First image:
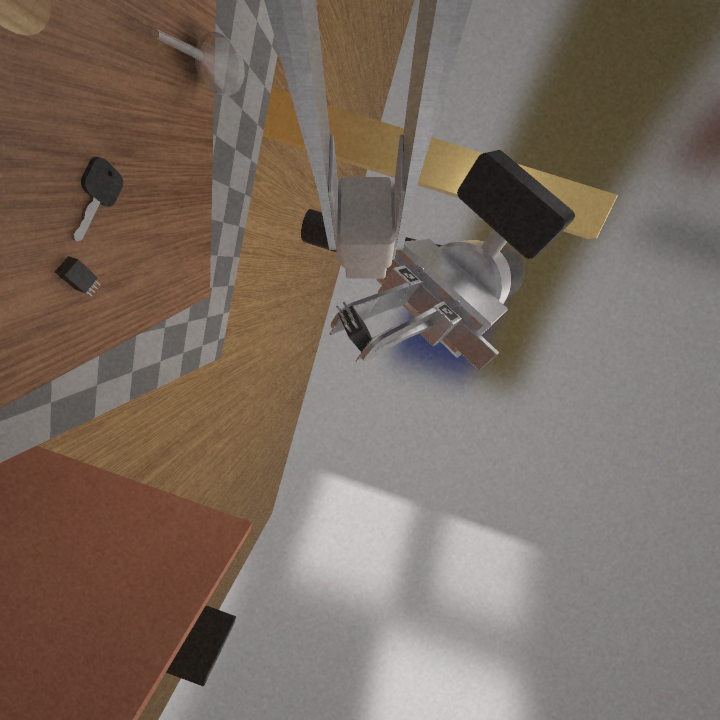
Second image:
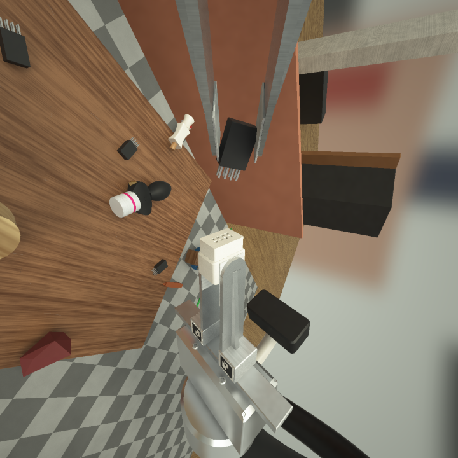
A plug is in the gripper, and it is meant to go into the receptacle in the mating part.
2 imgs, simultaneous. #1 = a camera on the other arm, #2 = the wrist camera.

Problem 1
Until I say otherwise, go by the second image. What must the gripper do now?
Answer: Tilt the plug's back end 16 deg left and 10 deg away from the camera, pivoting on its tip. Turn it 24 deg counterclockwise, as seen from its back end. Shift the plug 2.5 mm left and 14.5 mm towards the camera. Then guide it straight in.
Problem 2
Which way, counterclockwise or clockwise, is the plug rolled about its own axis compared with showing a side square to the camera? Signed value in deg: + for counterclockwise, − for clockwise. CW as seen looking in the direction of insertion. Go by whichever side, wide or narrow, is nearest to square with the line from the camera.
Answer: 22
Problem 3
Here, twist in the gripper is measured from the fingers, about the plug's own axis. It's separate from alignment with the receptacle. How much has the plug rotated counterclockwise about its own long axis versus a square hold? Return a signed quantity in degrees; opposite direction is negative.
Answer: 18
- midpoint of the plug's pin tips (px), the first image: (344, 313)
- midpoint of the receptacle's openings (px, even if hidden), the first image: (365, 252)
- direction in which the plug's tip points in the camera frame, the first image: [-0.31, -0.34, -0.89]
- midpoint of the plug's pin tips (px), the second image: (226, 177)
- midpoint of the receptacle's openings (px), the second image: (221, 237)
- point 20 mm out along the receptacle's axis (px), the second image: (221, 204)
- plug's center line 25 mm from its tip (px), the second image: (241, 132)
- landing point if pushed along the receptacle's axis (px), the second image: (225, 226)
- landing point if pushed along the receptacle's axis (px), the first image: (339, 279)
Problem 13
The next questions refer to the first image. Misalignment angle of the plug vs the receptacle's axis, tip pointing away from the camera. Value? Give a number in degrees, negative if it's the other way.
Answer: 7
